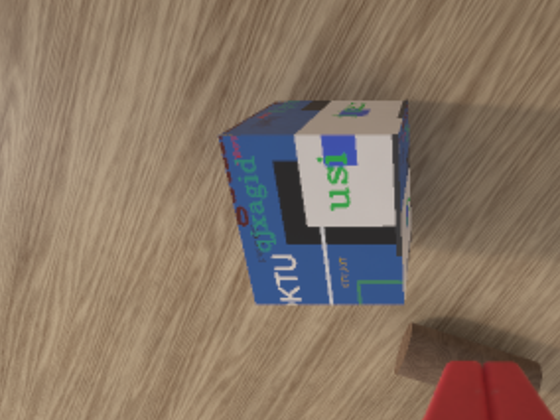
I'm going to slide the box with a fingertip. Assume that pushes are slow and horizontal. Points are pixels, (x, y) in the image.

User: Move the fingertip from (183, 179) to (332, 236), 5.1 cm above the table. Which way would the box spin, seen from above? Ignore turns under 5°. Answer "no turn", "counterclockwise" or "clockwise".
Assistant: counterclockwise
